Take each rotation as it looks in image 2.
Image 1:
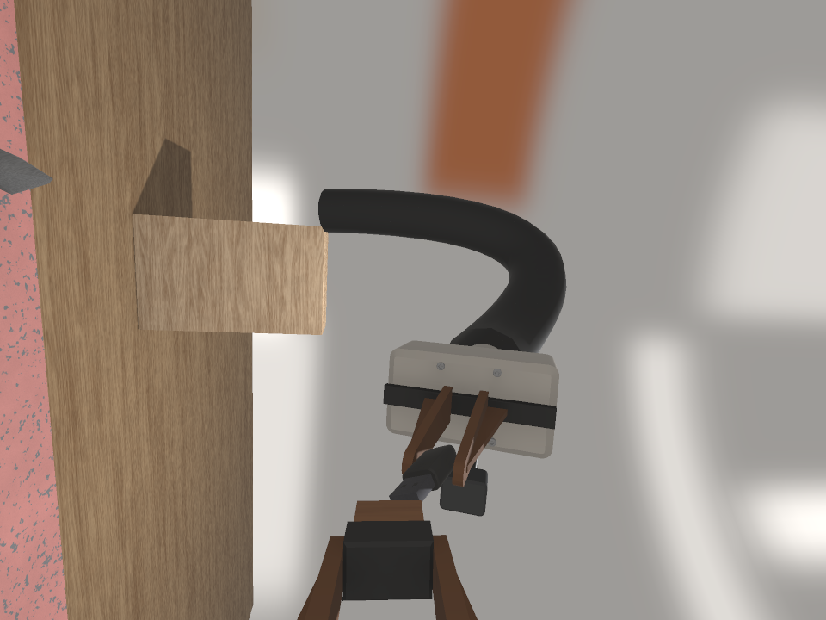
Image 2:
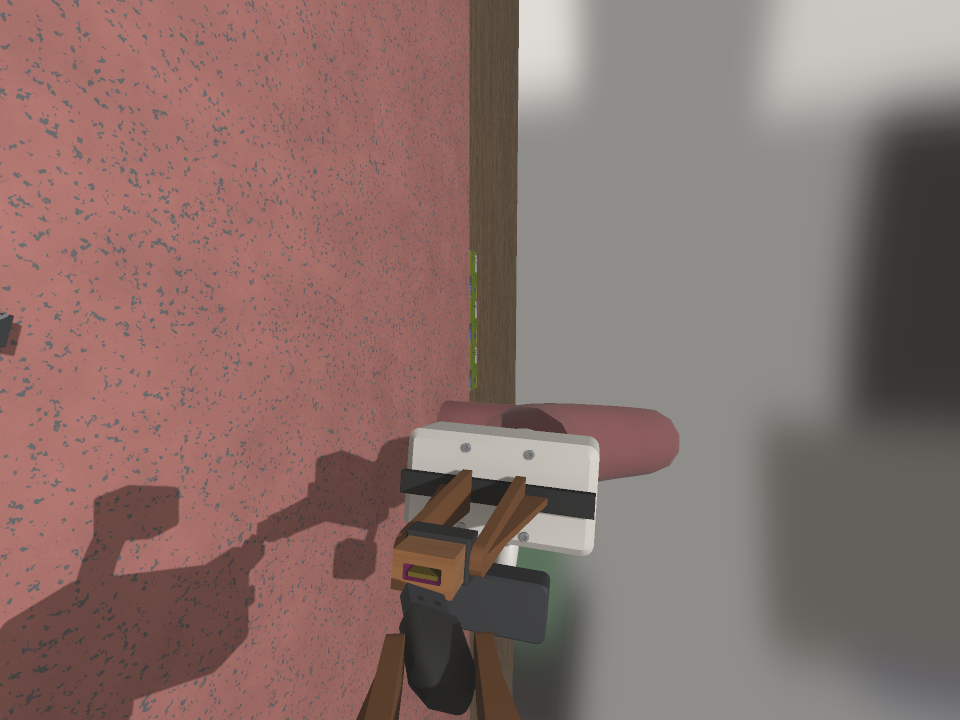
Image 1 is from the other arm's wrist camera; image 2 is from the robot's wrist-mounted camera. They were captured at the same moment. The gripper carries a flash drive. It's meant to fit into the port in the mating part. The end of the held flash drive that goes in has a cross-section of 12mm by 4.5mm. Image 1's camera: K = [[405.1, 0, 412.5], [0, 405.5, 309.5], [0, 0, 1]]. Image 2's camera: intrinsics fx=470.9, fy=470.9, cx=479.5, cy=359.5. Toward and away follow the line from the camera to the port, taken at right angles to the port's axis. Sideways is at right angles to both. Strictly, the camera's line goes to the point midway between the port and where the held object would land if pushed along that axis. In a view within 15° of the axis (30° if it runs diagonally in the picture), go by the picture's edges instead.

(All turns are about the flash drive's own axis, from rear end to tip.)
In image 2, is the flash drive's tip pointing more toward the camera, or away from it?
Away
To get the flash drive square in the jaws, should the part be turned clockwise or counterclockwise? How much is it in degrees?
Counterclockwise, 27.0°
